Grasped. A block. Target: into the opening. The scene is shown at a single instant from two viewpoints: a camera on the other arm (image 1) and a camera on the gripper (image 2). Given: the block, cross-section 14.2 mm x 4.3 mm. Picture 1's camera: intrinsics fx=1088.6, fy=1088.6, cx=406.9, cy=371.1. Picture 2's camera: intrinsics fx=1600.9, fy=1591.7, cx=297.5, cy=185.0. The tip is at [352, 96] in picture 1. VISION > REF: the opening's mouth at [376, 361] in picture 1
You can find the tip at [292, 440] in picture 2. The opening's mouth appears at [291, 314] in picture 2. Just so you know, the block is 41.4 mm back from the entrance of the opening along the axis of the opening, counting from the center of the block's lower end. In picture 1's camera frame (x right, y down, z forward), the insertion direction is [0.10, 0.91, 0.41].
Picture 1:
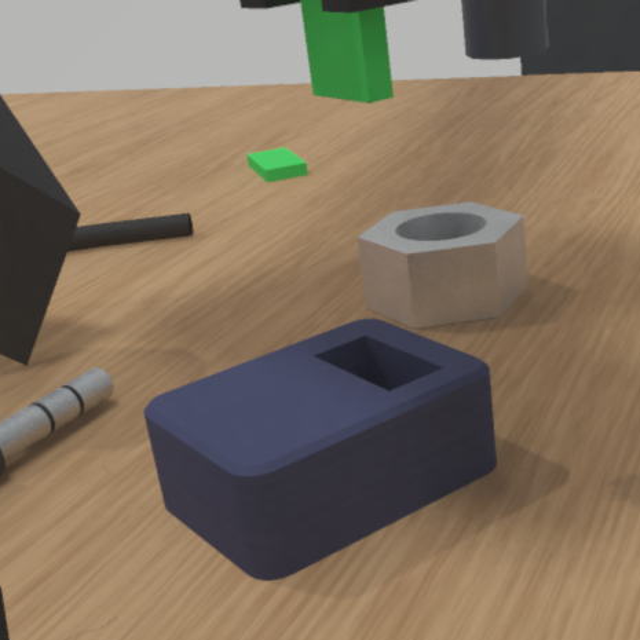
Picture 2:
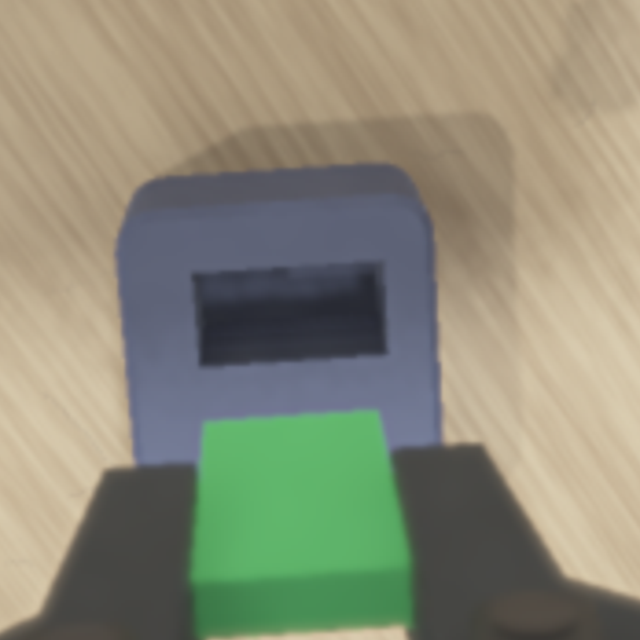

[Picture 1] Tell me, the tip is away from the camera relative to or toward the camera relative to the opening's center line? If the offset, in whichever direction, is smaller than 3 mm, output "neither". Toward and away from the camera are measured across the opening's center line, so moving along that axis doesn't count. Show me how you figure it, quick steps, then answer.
Picture 1: tip at [352, 96], opening at [376, 361]
Picture 2: tip at [292, 440], opening at [291, 314]
Let g be the gap along the axis, d the offset away from picture 1's camera, and s the offset to the right in picture 1
s ≈ 1.2 mm
In picture 1 it looks 38.6 mm out along the axis: 0.92 g + 0.4 d = 38.6
In picture 2 it looks -0.7 mm across the axis (right is positive): -0.82 d + 0.58 s = -0.7
Solving: g = 41.2 mm, d = 1.7 mm
=> neither
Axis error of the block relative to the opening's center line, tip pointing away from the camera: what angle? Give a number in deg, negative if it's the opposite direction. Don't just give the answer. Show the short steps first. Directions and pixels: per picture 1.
If it were straight, the block would be seen about 80° from end-on
It's seen about 80° from end-on
Its tail end leans 80 - 80 = 0°
=> 0
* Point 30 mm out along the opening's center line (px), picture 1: [353, 177]
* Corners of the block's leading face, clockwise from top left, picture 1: [313, 95], [336, 90], [393, 97], [369, 103]
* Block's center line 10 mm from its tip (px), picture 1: [343, 25]
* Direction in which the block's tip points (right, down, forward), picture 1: [0.10, 0.91, 0.41]
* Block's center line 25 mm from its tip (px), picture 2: [301, 579]
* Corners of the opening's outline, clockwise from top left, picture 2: [191, 273], [384, 260], [389, 355], [199, 368]
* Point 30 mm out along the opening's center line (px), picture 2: [299, 413]
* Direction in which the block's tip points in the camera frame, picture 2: [-0.03, -0.22, 0.98]
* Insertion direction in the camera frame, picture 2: [-0.03, -0.22, 0.98]
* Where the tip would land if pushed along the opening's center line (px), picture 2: [282, 297]
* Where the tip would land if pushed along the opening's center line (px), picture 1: [383, 356]
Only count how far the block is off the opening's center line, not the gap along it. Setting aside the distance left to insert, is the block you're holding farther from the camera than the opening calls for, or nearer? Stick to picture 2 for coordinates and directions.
Nearer
